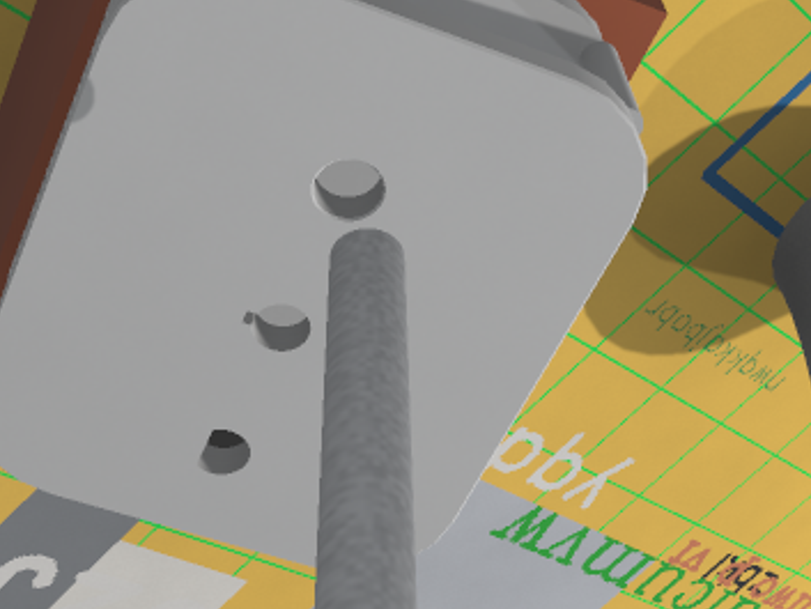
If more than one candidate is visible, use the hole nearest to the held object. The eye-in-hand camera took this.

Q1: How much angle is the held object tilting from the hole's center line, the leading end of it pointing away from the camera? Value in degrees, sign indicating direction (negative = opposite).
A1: -1
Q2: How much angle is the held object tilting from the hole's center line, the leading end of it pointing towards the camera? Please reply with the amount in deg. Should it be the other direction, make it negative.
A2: 1
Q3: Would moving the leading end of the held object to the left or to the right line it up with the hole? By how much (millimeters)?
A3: Left, 2.0 mm
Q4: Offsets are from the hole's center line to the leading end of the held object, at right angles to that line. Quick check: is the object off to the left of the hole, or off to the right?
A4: It's off to the right.
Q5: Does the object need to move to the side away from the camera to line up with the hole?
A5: Yes
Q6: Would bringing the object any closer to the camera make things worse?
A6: Yes
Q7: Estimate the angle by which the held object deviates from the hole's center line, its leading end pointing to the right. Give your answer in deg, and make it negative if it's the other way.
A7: 1
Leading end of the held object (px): (367, 258)
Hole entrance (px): (348, 190)
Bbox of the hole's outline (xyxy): [313, 160, 383, 219]
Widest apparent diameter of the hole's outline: 70 px
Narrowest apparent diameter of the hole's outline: 58 px
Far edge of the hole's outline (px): (348, 219)
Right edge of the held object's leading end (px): (404, 258)
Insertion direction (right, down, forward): [-0.02, -0.43, 0.90]
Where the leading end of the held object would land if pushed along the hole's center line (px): (365, 175)
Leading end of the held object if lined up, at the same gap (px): (348, 275)
